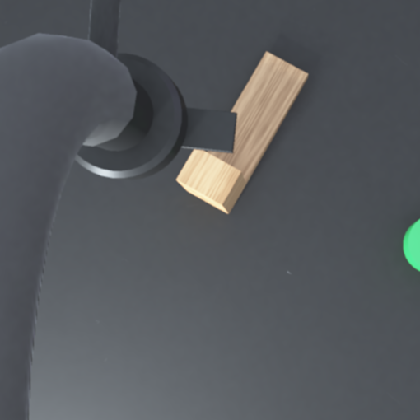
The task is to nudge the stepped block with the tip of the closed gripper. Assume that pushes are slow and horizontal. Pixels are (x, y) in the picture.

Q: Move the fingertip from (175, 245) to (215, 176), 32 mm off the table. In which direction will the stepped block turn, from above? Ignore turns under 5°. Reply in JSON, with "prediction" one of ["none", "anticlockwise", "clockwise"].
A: {"prediction": "none"}
